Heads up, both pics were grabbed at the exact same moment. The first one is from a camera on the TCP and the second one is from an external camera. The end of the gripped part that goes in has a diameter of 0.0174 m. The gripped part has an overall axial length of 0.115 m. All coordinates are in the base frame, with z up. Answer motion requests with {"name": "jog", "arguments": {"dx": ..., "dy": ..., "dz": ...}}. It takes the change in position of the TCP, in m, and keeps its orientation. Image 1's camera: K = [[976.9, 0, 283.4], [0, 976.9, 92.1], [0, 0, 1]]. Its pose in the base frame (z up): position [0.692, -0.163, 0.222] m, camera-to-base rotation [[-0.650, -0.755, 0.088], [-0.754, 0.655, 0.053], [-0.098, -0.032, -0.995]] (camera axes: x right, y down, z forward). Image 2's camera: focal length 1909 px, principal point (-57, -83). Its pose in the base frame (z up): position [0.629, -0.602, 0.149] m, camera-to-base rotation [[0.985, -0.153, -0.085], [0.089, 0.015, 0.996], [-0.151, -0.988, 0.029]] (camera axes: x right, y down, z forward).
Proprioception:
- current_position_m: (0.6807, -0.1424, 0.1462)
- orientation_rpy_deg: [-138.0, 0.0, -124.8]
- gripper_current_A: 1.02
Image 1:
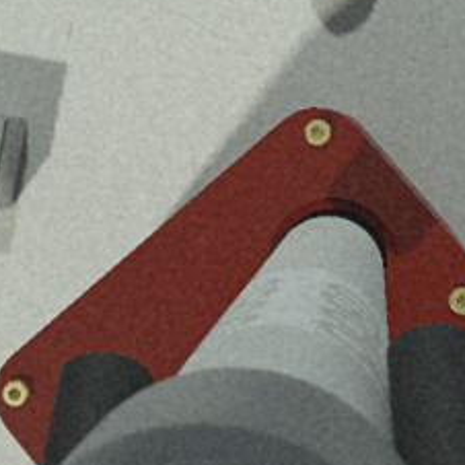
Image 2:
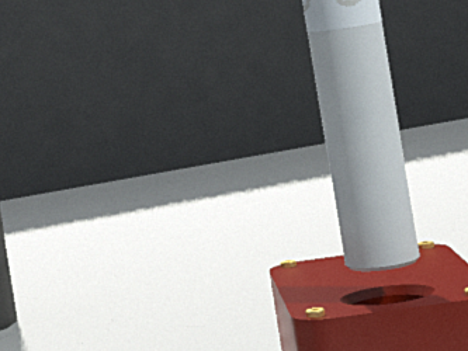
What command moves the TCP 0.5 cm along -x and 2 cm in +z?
{"name": "jog", "arguments": {"dx": -0.0050, "dy": 0.0000, "dz": 0.0200}}
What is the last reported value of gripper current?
1.02 A
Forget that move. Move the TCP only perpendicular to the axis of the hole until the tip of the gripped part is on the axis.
{"name": "jog", "arguments": {"dx": -0.0002, "dy": -0.0003, "dz": 0.0000}}
